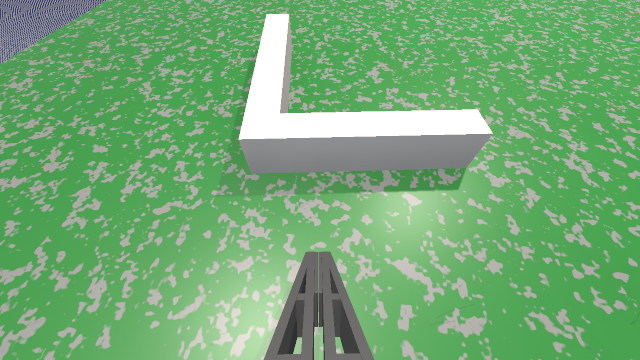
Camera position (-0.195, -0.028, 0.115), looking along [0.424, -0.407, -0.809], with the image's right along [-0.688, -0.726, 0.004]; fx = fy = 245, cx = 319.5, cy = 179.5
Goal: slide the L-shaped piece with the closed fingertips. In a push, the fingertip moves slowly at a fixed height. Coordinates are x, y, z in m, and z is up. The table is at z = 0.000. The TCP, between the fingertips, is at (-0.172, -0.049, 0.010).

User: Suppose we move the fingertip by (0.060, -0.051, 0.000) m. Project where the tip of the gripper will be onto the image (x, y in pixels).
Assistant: (312, 135)

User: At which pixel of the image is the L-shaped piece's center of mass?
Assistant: (311, 101)

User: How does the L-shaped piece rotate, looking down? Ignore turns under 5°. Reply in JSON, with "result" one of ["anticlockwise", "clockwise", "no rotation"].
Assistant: {"result": "no rotation"}
